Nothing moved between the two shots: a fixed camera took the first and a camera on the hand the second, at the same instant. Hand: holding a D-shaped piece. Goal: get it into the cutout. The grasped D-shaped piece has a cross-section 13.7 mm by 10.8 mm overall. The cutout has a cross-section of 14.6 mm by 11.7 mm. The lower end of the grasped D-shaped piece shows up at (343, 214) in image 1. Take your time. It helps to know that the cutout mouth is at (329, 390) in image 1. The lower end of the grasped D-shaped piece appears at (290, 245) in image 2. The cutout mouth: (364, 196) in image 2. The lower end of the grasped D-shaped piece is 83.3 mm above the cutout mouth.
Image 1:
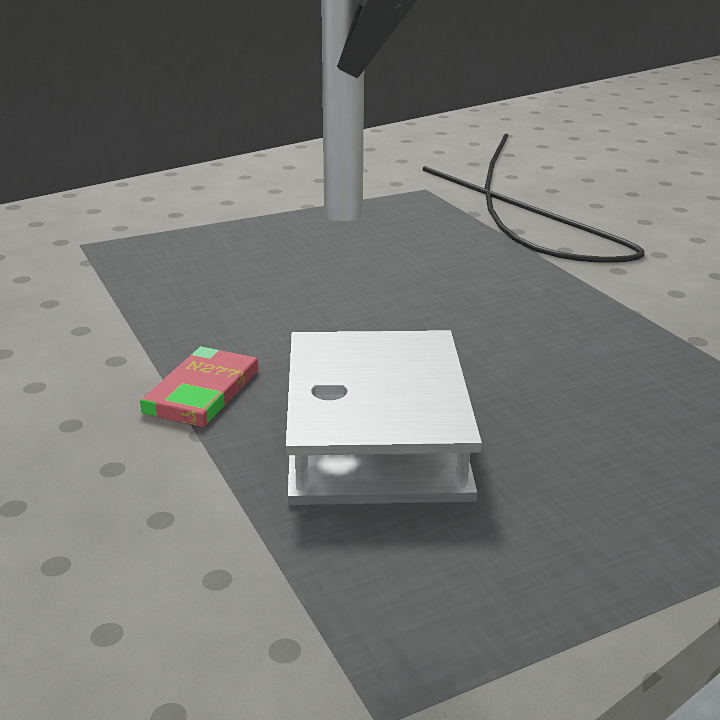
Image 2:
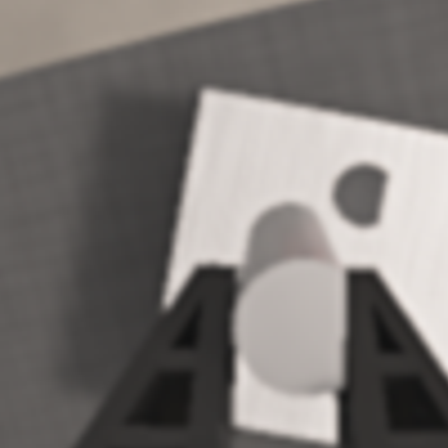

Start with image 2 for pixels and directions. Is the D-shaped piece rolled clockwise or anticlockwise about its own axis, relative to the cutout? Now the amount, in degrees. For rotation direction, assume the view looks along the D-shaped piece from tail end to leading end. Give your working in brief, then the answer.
Across its leading end, its midline runs from (255, 244) to (324, 246)
Matched to the cutout, that would run from (256, 239) to (323, 251)
So it's rolled about 9° anticlockwise
Answer: anticlockwise, 9 deg
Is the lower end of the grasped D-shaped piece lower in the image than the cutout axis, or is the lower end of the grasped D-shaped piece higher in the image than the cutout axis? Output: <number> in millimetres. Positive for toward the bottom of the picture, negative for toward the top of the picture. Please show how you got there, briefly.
Leading end at (290, 245), cutout at (364, 196)
Gap along the axis ≈ 83.3 mm
Pushed straight in, it lands at (283, 205)
Its miss has a component of 8.7 px toward the bottom of the picture
Scale that way ≈ 4.45 px/mm
Offset = 8.7 / 4.45 = 2.0 mm
Answer: 2.0
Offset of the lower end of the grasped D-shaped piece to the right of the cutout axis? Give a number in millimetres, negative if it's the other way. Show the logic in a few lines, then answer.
Leading end at (290, 245), cutout at (364, 196)
Gap along the axis ≈ 83.3 mm
Pushed straight in, it lands at (283, 205)
Its miss has a component of 81.4 px to the left
Scale that way ≈ 4.46 px/mm
Offset = 81.4 / 4.46 = 18.3 mm
Answer: -18.3
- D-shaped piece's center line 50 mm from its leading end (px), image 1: (343, 69)
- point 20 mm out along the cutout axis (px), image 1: (329, 348)
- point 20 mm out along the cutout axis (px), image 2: (372, 202)
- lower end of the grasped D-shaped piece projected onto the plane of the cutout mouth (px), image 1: (343, 413)
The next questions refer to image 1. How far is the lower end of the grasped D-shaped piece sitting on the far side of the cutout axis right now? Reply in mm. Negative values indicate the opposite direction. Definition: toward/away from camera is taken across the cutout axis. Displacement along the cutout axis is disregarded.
-17.5
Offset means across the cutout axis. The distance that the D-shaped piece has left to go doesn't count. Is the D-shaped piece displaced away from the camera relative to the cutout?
No
